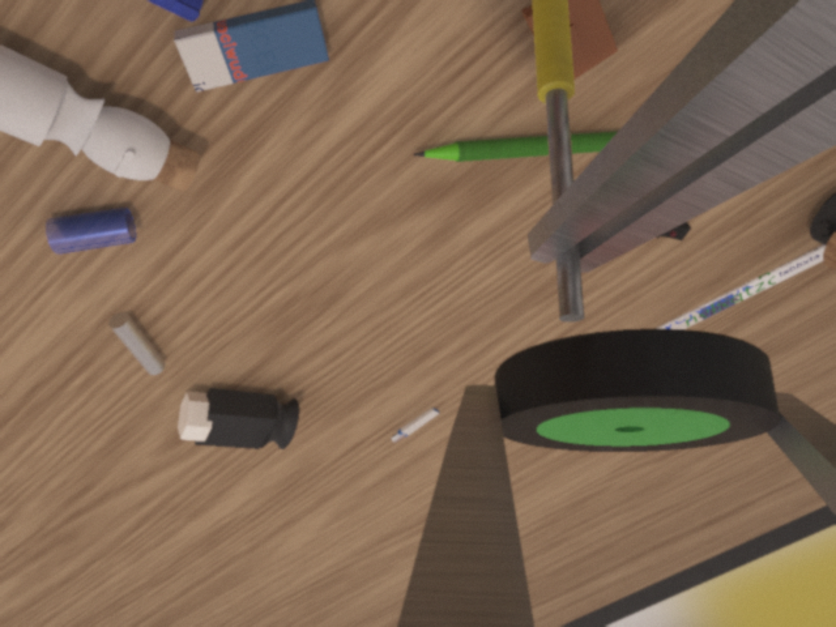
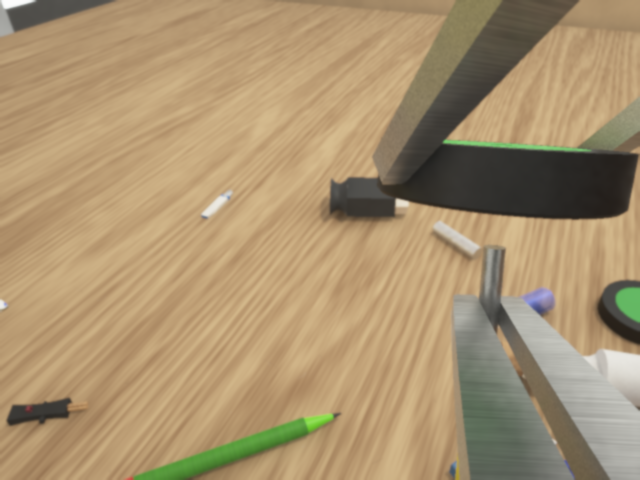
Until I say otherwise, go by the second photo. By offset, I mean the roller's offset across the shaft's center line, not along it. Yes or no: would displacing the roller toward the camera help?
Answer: No
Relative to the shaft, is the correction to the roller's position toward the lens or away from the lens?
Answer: Away from the lens
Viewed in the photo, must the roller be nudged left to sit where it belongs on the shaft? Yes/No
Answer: No
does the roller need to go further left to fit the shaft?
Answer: no
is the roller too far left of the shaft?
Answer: yes
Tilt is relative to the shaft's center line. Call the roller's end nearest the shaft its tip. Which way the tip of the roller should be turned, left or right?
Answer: It should be turned to the right.
